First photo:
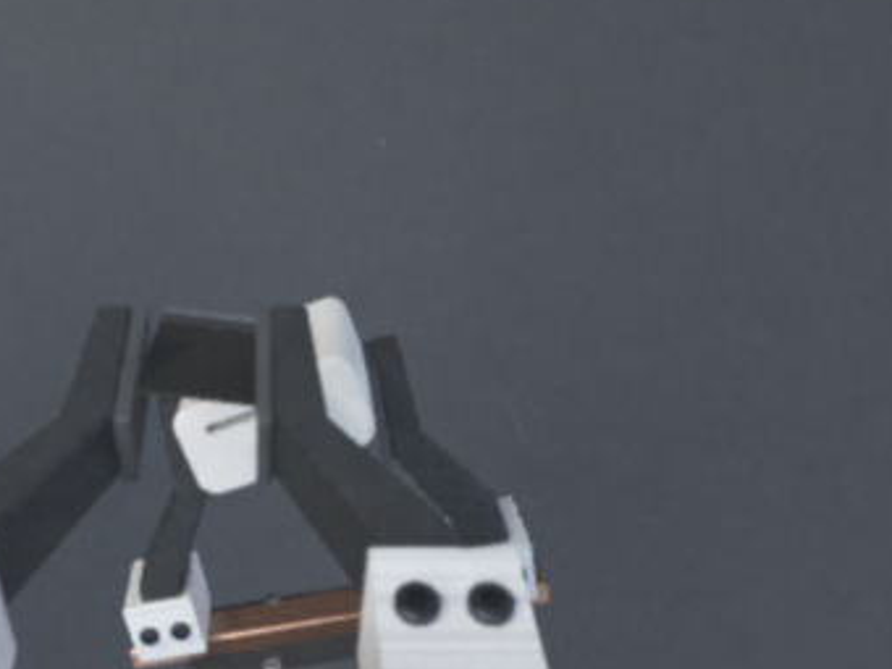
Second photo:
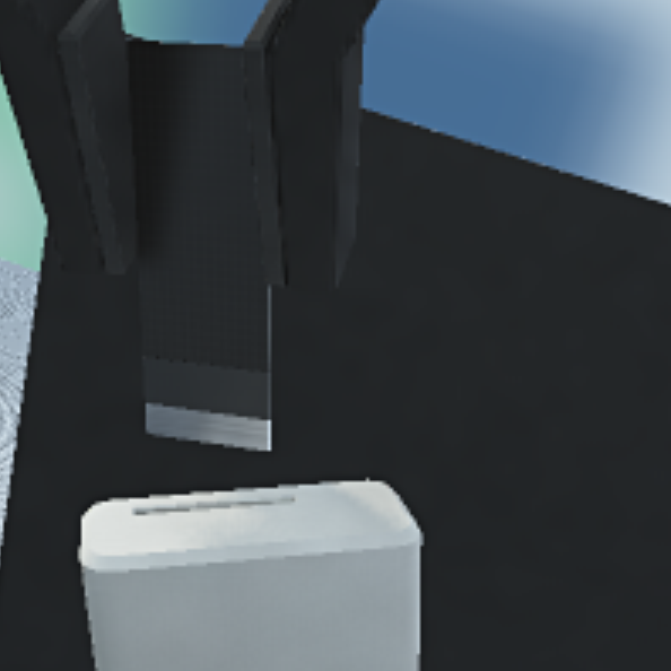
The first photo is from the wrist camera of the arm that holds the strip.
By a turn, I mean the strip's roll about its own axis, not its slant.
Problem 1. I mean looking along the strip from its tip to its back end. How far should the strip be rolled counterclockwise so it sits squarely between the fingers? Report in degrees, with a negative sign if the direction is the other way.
-7
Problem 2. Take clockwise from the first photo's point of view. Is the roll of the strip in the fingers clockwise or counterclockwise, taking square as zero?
clockwise
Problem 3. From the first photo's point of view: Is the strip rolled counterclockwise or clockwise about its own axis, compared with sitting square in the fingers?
clockwise
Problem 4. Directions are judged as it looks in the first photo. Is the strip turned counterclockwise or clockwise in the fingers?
clockwise
